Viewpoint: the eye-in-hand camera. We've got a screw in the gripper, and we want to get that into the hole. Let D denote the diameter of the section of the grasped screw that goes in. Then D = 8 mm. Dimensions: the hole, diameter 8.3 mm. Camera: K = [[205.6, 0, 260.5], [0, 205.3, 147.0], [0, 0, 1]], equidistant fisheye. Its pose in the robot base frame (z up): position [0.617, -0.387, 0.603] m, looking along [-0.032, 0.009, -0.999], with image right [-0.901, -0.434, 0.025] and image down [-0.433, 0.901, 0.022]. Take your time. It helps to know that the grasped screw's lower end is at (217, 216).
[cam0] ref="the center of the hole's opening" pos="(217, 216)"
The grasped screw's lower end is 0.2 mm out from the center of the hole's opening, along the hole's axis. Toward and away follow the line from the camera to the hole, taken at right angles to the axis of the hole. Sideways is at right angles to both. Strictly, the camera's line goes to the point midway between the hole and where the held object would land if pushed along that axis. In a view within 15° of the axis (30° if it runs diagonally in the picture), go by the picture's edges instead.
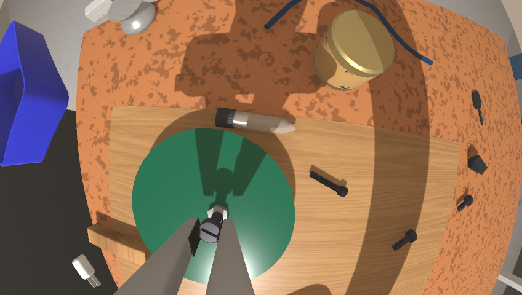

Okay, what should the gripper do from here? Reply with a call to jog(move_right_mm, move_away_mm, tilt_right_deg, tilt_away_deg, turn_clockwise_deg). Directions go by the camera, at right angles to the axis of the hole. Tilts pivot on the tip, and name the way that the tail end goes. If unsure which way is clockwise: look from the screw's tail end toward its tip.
jog(-0.1, 0.0, 0, 0, 0)

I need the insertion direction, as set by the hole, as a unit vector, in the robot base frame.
[0.00, 0.00, -1.00]

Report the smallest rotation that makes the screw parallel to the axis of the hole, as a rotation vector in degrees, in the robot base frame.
[0, 0, 0]

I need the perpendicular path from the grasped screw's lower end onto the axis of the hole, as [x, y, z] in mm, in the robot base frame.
[0.1, 0.0, 0.0]

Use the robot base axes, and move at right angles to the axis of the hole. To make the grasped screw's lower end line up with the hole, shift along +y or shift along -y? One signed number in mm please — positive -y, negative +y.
0.0

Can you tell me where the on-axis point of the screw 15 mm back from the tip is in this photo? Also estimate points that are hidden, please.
(213, 224)

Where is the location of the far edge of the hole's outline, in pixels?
(215, 221)

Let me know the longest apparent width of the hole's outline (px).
11

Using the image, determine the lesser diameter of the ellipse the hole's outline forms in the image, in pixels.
10

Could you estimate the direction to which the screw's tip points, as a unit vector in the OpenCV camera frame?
[-0.02, -0.02, 1.00]

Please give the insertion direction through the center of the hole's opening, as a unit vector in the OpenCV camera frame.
[-0.03, -0.02, 1.00]

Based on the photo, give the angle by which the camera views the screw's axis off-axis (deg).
23.3

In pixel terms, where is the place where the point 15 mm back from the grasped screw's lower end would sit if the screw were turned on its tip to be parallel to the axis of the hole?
(213, 224)

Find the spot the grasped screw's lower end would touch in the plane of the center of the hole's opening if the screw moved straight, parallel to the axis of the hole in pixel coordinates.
(217, 216)
